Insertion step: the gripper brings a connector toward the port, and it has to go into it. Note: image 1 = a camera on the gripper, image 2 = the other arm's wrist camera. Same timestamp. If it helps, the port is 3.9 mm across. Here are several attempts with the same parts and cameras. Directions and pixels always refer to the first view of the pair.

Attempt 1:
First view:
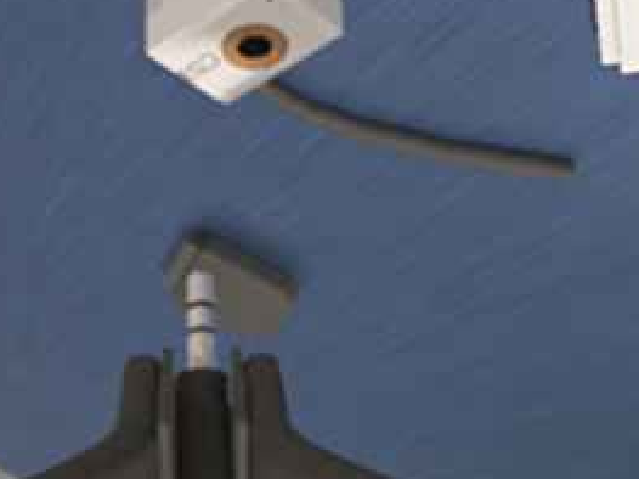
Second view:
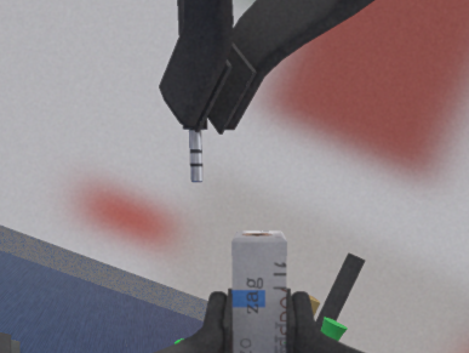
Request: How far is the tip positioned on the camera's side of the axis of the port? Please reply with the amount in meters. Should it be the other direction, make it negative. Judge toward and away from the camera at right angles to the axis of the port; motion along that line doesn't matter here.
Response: -0.0291

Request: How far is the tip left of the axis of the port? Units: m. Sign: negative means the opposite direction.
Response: +0.0070

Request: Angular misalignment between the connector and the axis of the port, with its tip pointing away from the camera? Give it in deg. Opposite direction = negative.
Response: 0.0

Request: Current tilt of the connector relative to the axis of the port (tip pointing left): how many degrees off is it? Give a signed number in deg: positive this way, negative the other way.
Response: 0.0

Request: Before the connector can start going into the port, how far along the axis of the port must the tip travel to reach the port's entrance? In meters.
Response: 0.0116 m

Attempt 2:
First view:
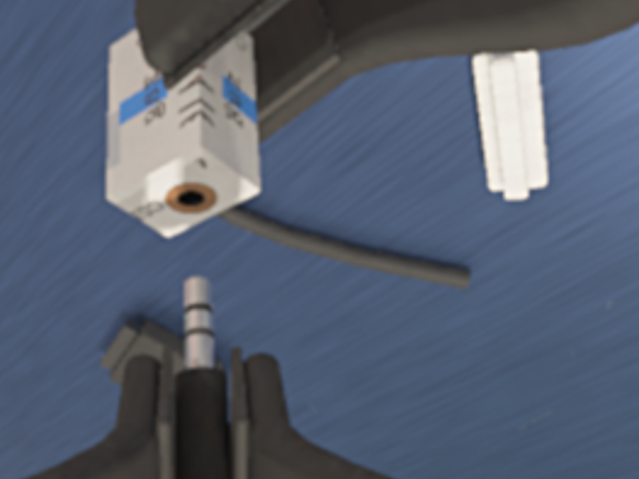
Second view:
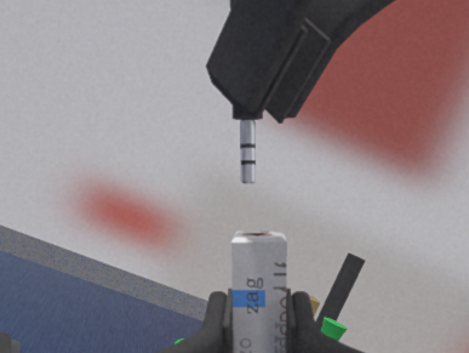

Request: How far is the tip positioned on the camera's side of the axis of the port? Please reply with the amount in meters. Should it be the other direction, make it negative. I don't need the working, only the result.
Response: -0.0021

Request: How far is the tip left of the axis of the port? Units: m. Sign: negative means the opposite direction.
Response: -0.0007

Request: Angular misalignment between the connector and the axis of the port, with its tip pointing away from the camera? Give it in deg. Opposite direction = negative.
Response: +0.1

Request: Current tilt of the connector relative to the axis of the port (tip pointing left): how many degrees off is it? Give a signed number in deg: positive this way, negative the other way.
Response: +0.6

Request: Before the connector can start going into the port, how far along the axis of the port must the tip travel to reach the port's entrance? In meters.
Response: 0.0115 m

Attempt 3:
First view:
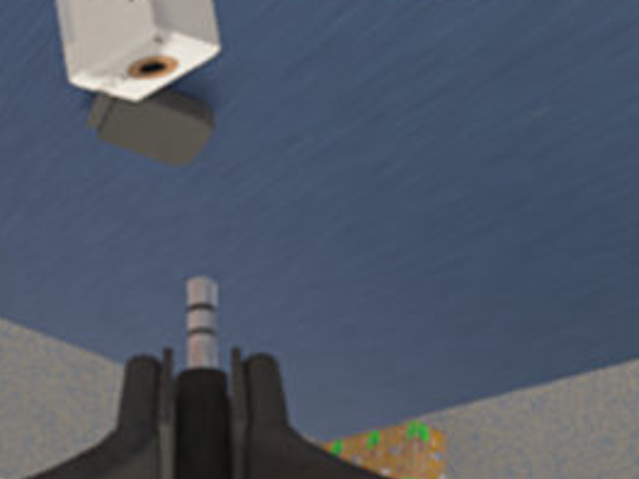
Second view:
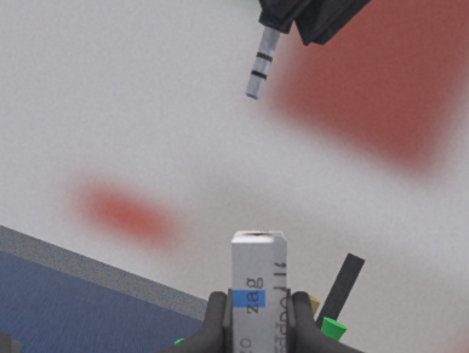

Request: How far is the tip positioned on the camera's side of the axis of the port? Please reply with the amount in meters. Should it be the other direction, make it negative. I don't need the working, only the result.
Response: -0.0002

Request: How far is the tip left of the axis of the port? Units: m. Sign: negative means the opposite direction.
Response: -0.0016

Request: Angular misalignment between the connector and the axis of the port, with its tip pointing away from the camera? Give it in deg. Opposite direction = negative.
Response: +18.8

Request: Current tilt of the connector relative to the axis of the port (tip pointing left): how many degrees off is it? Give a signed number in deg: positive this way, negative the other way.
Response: -7.9

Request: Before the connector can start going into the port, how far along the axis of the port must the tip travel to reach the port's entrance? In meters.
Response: 0.0295 m
